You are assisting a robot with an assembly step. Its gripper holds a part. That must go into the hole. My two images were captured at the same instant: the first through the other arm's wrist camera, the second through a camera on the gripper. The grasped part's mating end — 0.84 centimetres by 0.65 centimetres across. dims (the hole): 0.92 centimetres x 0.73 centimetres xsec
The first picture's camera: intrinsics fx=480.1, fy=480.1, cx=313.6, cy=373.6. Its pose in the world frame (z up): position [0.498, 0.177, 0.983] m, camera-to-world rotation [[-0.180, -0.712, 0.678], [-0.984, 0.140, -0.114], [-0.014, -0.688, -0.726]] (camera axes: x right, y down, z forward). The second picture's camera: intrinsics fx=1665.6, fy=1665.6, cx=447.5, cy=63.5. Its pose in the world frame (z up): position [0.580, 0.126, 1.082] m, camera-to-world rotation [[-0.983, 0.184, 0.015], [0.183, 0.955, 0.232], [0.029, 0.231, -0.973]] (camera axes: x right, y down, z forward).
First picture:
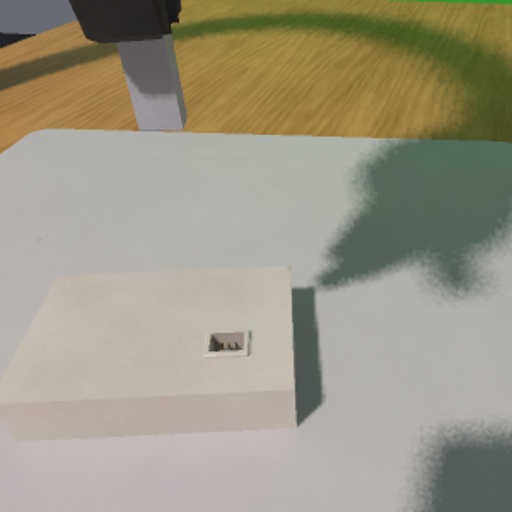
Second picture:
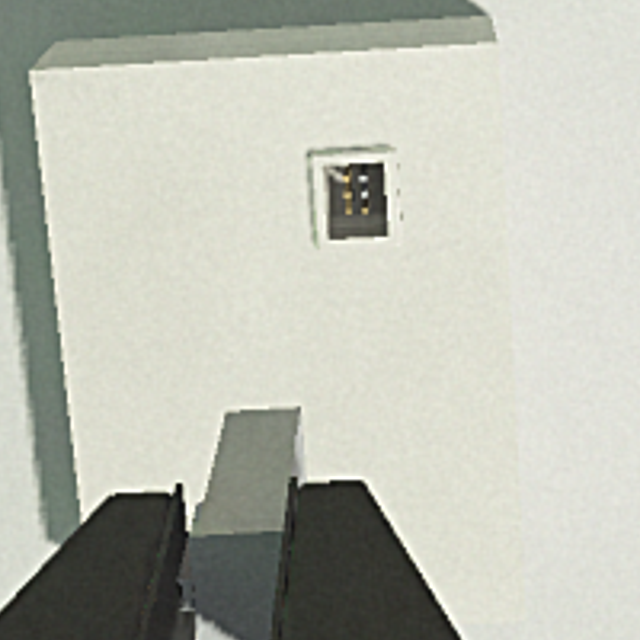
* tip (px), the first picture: [164, 125]
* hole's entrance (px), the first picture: [226, 341]
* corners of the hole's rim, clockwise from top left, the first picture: [211, 333], [244, 331], [243, 350], [208, 351]
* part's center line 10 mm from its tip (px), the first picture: [151, 67]
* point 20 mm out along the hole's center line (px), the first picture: [214, 280]
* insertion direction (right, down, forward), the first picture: [0.01, 0.69, 0.73]
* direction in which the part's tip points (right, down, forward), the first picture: [0.02, 0.69, 0.72]
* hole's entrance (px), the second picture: [355, 201]
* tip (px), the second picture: [267, 452]
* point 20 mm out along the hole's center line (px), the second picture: [350, 260]
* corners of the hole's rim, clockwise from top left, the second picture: [321, 165], [384, 161], [389, 236], [327, 240]
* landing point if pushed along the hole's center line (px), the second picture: [301, 247]
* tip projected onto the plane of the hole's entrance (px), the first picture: [209, 326]

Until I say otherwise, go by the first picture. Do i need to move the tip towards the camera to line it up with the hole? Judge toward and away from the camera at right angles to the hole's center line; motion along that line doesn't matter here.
yes

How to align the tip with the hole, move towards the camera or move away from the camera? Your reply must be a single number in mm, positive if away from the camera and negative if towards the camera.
-7.7

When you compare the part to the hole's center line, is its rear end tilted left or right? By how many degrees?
0°

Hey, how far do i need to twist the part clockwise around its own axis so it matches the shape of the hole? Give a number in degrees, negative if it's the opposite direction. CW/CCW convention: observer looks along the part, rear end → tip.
0

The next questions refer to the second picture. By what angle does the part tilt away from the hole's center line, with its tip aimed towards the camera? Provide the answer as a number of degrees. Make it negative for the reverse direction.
0

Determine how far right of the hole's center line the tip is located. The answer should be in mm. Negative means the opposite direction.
-5.6

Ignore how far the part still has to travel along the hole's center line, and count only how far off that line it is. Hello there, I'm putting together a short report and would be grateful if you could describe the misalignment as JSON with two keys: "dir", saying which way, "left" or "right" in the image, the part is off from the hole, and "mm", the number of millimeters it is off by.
{"dir": "left", "mm": 5.6}
